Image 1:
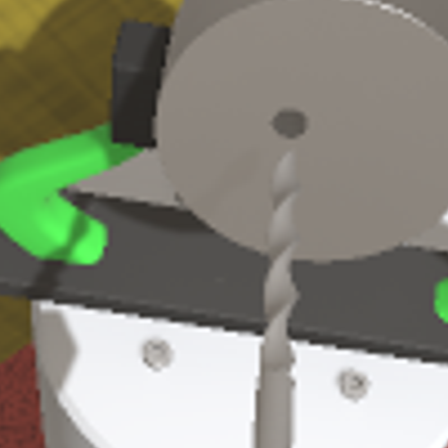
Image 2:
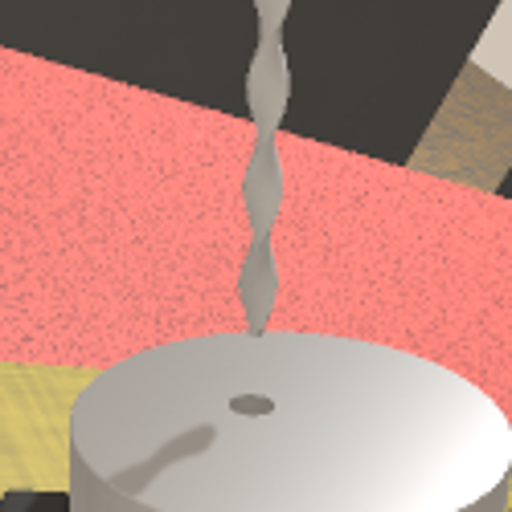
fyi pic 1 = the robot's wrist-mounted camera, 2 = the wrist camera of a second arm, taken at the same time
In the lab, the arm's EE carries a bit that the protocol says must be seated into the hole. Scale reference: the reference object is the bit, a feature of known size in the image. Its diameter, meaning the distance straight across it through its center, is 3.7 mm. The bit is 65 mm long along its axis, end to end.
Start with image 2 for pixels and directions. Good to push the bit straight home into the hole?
Yes. It's lined up and straight, so push it straight in.
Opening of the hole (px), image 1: (289, 123)
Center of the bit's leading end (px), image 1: (287, 161)
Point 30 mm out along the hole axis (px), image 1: (281, 285)
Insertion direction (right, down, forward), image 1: [0.03, -0.62, 0.78]
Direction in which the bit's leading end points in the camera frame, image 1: [0.03, -0.62, 0.78]
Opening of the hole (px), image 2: (251, 405)
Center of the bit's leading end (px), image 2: (255, 329)
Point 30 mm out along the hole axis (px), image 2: (267, 99)
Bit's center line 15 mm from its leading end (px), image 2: (263, 176)
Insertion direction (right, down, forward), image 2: [-0.06, 0.94, 0.34]
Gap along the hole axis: 8.0 mm
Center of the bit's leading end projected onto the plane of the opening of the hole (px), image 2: (251, 405)
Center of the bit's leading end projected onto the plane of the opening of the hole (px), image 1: (289, 123)
